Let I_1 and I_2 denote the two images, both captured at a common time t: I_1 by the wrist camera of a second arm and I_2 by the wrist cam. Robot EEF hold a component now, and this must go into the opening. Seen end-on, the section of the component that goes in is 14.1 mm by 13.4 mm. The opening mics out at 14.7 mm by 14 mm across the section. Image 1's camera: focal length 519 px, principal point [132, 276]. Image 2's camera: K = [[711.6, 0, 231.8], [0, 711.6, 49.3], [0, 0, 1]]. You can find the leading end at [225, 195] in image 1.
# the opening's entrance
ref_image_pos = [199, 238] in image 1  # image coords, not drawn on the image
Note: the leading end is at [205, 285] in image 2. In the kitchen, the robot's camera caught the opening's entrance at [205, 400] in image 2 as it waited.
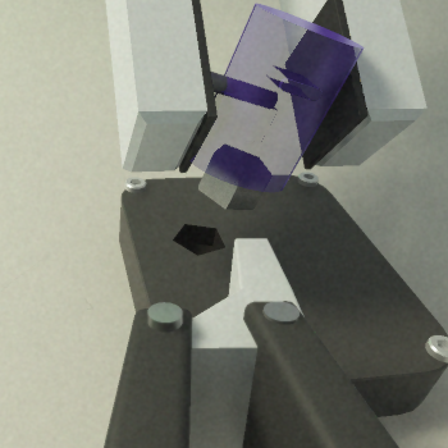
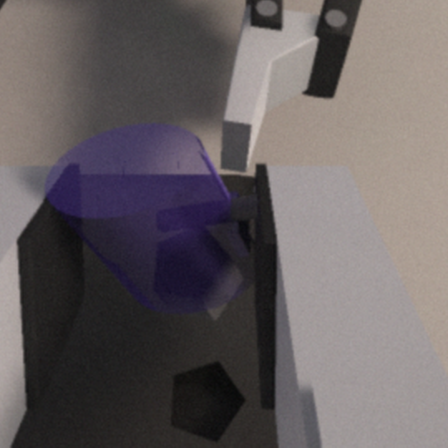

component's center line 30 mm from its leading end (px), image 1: [288, 69]
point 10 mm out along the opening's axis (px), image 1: [204, 208]
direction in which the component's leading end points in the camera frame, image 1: [-0.33, 0.76, 0.57]
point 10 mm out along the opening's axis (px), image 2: [203, 380]
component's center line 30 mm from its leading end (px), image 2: [144, 199]
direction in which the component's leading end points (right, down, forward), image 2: [0.28, 0.66, 0.70]
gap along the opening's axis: 21.6 mm
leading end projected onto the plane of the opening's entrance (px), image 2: [207, 336]
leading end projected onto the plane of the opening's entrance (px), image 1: [210, 266]
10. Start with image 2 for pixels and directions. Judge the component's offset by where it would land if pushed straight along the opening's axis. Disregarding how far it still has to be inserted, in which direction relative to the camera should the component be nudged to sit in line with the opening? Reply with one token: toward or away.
toward
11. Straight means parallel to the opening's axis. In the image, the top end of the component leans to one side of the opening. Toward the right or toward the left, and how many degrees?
Toward the left, 16°
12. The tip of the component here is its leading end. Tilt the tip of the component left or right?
Left
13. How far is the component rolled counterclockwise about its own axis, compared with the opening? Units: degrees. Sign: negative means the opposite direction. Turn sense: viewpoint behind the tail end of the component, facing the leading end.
0
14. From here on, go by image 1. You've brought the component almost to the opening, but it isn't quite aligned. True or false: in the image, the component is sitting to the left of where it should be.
False
